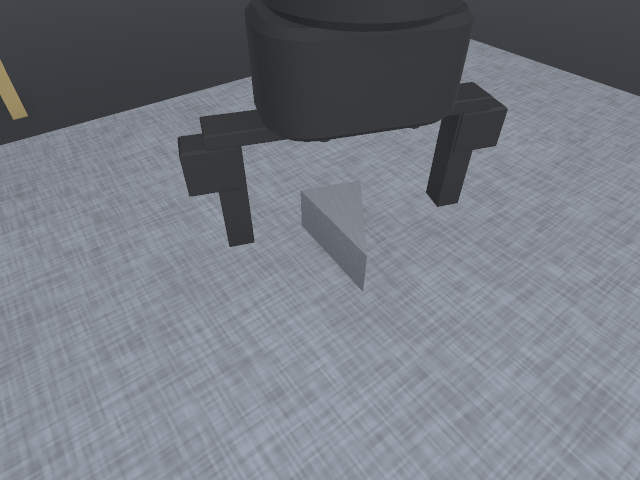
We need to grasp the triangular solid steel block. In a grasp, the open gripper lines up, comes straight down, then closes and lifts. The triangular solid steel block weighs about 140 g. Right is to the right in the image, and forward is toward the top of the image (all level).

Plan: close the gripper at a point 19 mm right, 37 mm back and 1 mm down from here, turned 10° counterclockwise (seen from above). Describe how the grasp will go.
The fingers miss it, and close on air.
